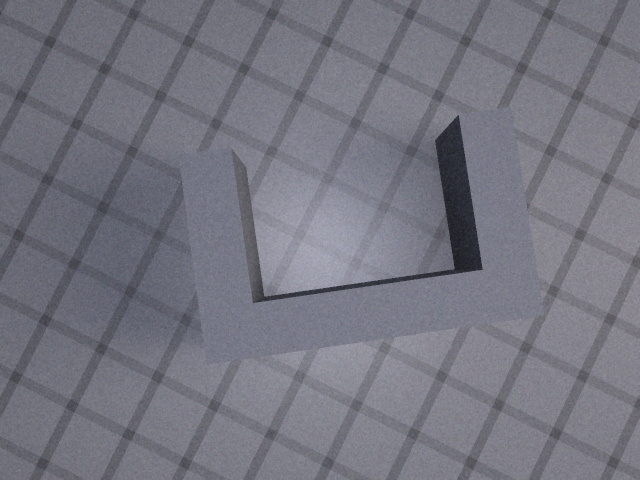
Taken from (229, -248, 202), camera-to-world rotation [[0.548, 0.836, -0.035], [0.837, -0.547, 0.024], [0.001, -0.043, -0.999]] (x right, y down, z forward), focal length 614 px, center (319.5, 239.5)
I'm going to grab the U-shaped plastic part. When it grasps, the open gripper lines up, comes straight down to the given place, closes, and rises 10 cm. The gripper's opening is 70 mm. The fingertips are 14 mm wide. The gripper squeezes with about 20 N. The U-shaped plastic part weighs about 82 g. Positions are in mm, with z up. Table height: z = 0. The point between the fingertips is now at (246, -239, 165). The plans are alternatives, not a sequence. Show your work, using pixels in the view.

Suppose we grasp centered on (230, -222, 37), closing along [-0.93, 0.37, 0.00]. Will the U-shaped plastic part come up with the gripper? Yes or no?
Open fingertips: (376, 90) and (429, 344)
Their height above the table: 37 mm
Way in: clear.
Between the pads: nothing. They close 2 mm short of it.
Answer: No

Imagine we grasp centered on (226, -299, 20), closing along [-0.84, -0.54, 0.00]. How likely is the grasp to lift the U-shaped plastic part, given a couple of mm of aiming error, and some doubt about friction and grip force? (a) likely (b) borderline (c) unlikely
Open fingertips: (59, 303) and (275, 401)
Their height above the table: 20 mm
Way in: clear.
The fingers overlap it by 15 mm from their tips.
They only catch its edge, so the first finger pushes it aside.
Answer: c
